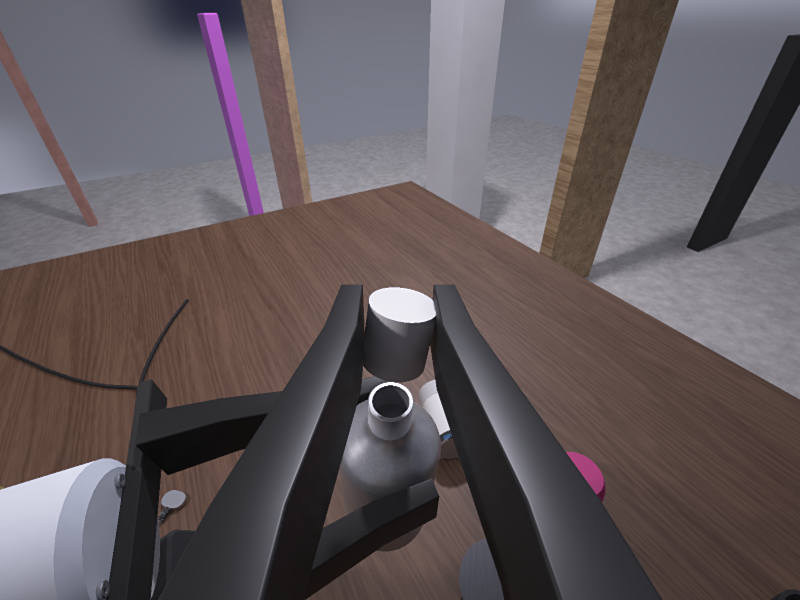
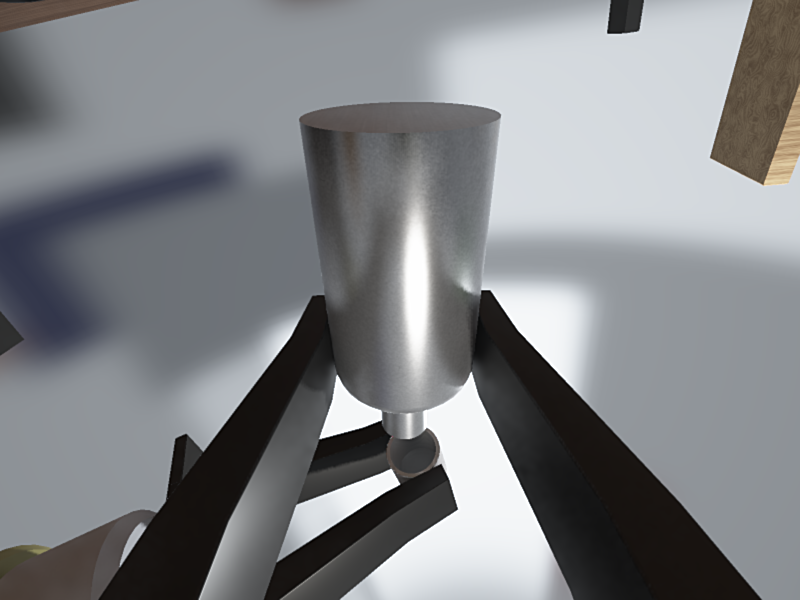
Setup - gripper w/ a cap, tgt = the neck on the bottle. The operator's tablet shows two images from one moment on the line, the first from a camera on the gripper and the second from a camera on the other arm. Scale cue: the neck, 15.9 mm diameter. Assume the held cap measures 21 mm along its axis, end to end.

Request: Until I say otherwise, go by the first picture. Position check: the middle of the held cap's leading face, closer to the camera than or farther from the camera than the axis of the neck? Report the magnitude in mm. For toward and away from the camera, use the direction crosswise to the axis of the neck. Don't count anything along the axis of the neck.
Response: 3 mm farther

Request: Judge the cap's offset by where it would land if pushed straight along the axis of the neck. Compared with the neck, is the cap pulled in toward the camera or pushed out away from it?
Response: Pushed out

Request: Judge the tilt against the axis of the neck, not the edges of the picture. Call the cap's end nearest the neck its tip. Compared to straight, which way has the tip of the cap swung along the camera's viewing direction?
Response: Toward the camera

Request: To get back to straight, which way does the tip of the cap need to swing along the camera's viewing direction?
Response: Away from the camera

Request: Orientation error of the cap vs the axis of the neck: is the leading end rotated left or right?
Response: Left

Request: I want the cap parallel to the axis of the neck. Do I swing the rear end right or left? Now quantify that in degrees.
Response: 6° left
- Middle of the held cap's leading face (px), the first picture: (393,361)
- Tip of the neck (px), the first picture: (390,400)
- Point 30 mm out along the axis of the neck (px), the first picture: (393,344)
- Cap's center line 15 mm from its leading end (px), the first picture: (400,322)
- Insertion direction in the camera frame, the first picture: [-0.04, 0.73, 0.68]
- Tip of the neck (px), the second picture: (404,420)
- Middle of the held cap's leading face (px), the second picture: (412,449)
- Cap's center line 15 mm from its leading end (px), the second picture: (419,465)
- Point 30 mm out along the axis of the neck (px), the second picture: (405,471)
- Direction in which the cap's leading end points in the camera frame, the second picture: [-0.21, -0.70, -0.69]
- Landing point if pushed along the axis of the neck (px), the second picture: (412,417)
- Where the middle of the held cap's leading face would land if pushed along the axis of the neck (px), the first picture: (391,393)

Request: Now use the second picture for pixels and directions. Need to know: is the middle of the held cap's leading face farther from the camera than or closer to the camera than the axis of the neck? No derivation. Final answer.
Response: Farther

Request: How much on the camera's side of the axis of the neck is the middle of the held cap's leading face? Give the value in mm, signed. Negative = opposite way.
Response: -1
